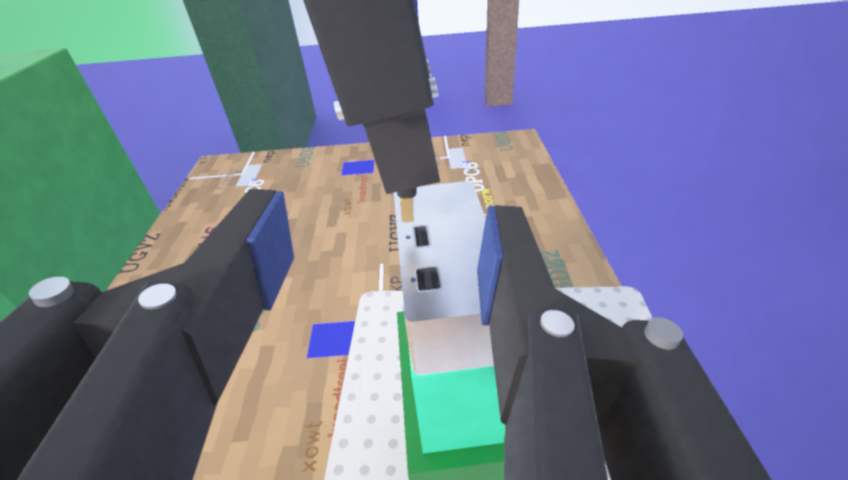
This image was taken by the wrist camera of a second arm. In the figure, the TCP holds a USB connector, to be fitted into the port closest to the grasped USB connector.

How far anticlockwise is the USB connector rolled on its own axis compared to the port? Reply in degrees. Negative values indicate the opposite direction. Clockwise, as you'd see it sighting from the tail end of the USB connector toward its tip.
0

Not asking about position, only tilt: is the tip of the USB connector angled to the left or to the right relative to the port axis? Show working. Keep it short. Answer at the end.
Tip at (406, 212)
10 mm back along its center line: (406, 191)
If it were straight, that would be at (404, 191)
The difference has a component of 1.8 px to the right
At about 2.7 px/mm, that's 1.8 / 2.7 = 0.7 mm
Its tail end leans asin(0.7 / 10) = 4° that way, so its tip points to the left
=> left
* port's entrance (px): (421, 236)
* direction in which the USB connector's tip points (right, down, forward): [0.00, 0.73, 0.68]
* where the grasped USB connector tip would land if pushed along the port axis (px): (409, 235)
